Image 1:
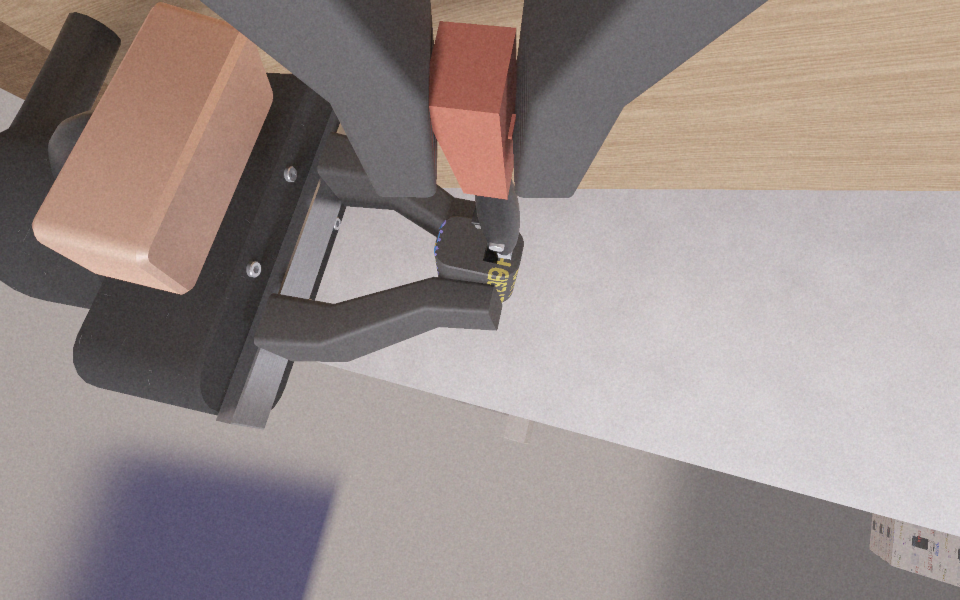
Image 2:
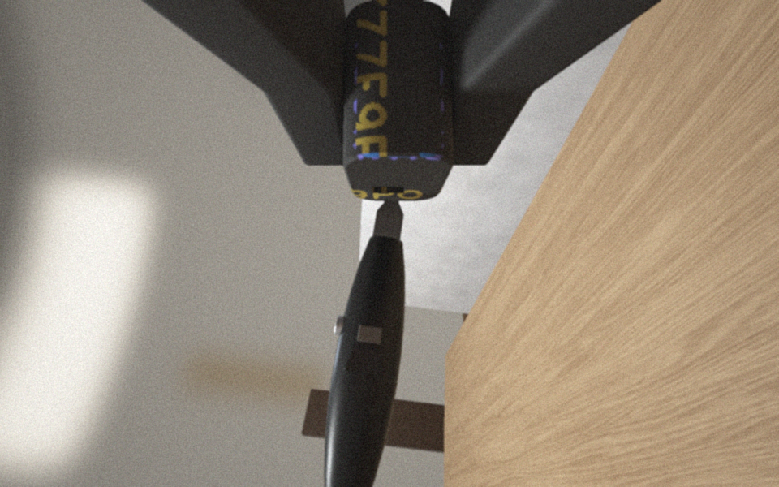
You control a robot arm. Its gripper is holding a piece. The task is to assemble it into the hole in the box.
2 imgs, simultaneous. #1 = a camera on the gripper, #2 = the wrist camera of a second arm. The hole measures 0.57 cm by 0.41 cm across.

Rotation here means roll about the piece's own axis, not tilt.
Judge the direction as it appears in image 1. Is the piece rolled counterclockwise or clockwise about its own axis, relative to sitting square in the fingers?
Clockwise
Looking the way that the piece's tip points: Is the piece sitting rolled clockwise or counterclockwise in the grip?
Clockwise
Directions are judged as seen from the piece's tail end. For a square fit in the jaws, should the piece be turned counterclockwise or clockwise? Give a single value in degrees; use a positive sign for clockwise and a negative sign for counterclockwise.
-11
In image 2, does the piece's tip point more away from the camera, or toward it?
Away
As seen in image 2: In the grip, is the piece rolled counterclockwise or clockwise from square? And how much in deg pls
Clockwise, 11°
